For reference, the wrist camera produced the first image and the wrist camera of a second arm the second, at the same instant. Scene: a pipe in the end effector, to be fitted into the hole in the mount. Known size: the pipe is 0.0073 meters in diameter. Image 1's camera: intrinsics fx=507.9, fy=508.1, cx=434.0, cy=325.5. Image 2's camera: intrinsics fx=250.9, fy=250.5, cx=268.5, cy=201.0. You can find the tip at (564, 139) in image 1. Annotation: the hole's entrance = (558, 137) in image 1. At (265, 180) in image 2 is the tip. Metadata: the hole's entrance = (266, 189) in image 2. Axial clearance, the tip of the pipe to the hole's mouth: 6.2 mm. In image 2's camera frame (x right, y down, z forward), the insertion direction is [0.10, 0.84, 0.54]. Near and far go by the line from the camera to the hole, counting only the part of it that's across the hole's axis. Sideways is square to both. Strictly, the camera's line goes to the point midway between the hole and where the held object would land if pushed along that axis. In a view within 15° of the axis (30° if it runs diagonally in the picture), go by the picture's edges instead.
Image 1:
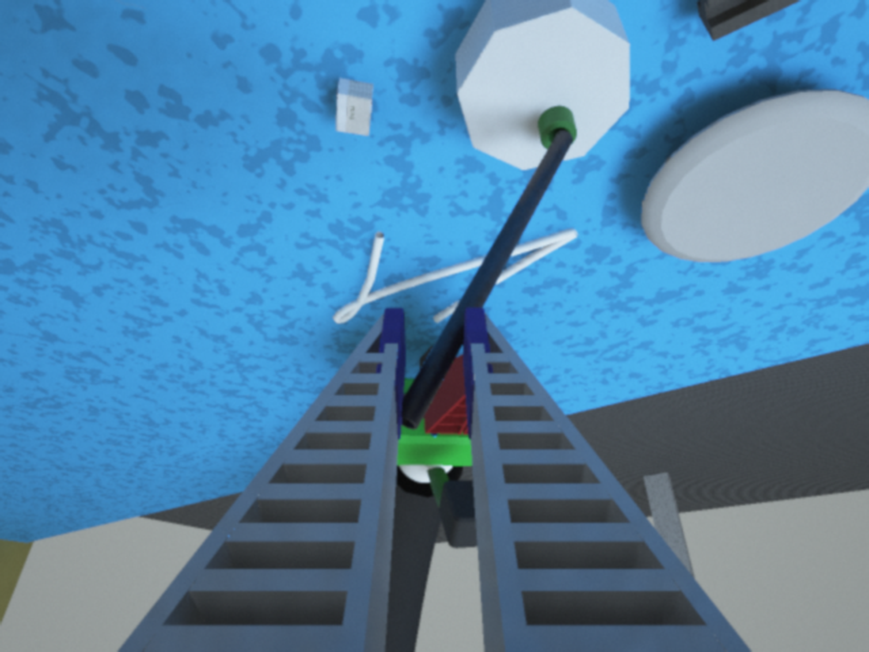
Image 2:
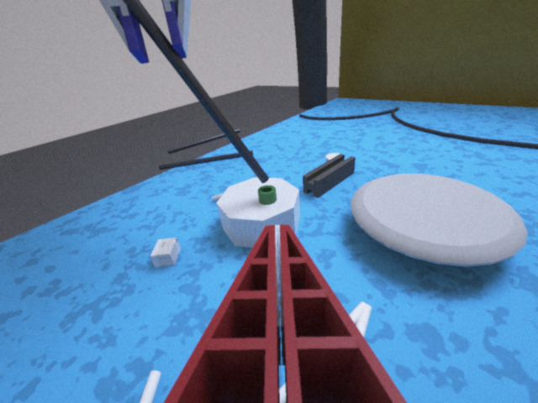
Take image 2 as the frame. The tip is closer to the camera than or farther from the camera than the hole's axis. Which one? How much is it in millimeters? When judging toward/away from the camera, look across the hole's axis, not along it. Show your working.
Image 2: tip at (265, 180), hole at (266, 189)
Image 1: tip at (564, 139), hole at (558, 137)
Let g be the gap along the axis, d the offset away from image 2's camera, and s the offset to the right in image 2
s ≈ -0.1 mm
In image 2 it looks 7.3 mm out along the axis: 0.87 g + 0.49 d = 7.3
In image 1 it looks 1.3 mm out along the axis: 0.63 g - 0.67 d + 0.39 s = 1.3
Solving: g = 6.2 mm, d = 3.9 mm
Answer: farther, 3.9 mm

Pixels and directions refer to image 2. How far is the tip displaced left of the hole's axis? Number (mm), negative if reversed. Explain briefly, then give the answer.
Tip at (265, 180), hole at (266, 189)
Gap along the axis ≈ 6.2 mm
Pushed straight in, it lands at (266, 187)
Its miss has a component of 0.2 px left
Scale that way ≈ 1.25 px/mm
Offset = 0.2 / 1.25 = 0.2 mm
Answer: 0.2

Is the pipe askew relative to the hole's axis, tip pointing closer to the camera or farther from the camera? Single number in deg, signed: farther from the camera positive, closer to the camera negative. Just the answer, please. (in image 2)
3

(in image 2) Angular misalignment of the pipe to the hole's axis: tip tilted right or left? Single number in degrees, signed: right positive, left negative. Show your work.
Tip at (265, 180)
50 mm back along its center line: (226, 128)
If it were straight, that would be at (257, 116)
The difference has a component of 31.8 px left
At about 1.45 px/mm, that's 31.8 / 1.45 = 21.9 mm
Its tail end leans asin(21.9 / 50) = 26° that way, so its tip points right
Answer: 26
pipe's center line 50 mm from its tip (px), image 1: (518, 219)
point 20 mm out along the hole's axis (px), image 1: (565, 170)
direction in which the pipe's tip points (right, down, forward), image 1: [0.44, -0.74, 0.50]
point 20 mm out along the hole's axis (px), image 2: (263, 166)
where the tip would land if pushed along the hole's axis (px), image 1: (561, 129)

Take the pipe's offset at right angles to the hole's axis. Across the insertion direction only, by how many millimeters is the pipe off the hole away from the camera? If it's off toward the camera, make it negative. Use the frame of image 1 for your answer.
-3.3 mm
